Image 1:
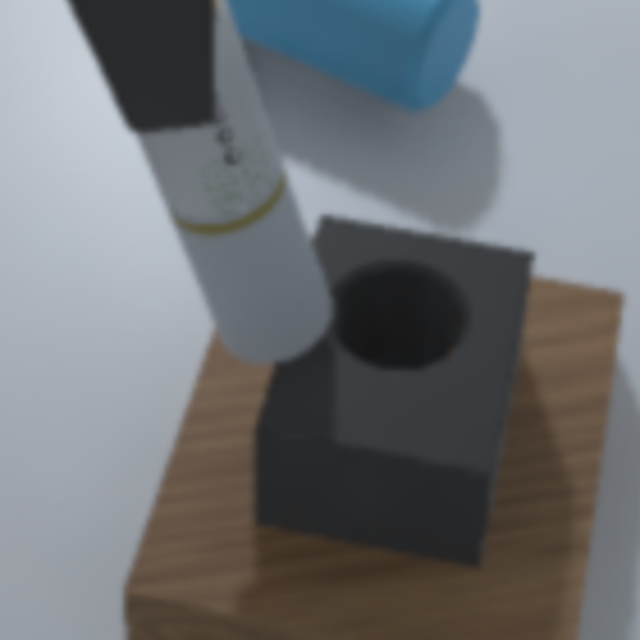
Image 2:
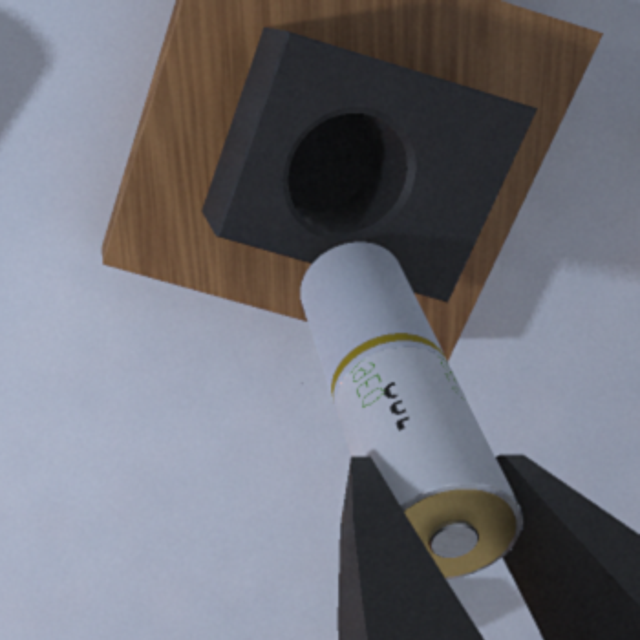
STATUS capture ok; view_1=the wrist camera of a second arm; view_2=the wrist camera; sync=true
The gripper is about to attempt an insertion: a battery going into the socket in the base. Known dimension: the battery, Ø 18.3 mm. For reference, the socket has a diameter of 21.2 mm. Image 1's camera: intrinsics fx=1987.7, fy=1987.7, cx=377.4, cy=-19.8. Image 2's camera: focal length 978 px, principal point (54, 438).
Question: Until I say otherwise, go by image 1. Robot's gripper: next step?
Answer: Tilt the battery's tail end 15° to the right, pivoting on its leading end. Move the battery 19.2 mm to the right and 3.9 mm away from the viewer. Then push it straight in.
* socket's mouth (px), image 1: (397, 314)
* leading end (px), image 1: (275, 318)
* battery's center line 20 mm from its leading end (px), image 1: (243, 233)
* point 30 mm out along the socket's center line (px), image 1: (408, 180)
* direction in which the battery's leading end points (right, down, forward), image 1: [0.21, 0.75, 0.63]
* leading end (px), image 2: (350, 285)
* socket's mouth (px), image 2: (349, 175)
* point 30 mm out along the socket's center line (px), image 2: (399, 208)
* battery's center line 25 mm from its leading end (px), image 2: (381, 363)
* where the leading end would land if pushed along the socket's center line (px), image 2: (347, 282)
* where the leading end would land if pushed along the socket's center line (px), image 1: (275, 327)
